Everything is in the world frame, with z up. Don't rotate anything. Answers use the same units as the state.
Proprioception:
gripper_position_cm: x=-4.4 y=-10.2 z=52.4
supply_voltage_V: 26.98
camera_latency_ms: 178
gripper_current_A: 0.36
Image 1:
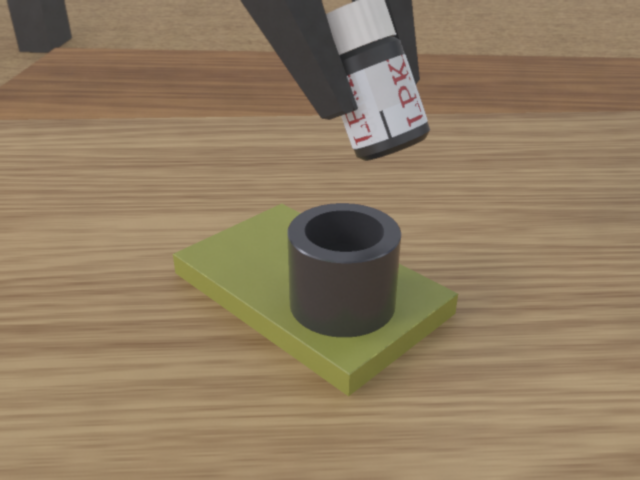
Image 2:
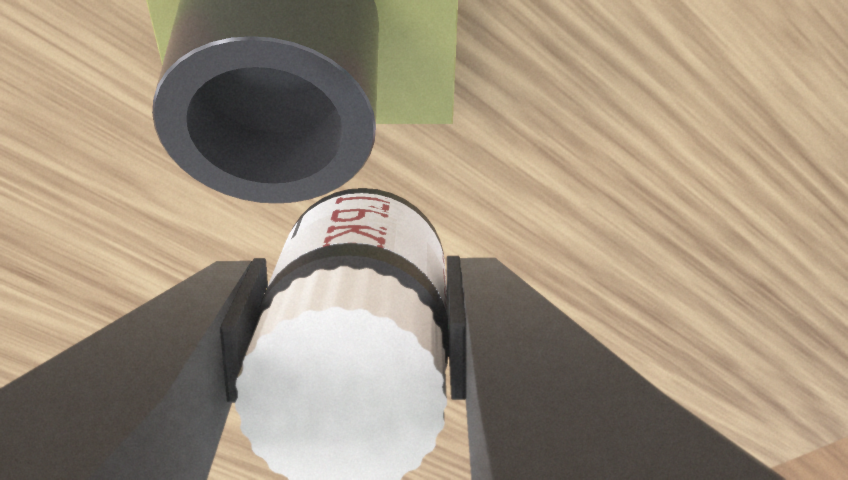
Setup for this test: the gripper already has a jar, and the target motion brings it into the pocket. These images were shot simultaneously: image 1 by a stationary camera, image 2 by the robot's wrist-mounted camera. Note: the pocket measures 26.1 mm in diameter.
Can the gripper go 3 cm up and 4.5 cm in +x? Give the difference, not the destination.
x=4.5 y=0.0 z=3.0

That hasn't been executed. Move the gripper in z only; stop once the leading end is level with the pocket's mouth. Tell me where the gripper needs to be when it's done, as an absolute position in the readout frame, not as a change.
x=-4.4 y=-10.2 z=49.9
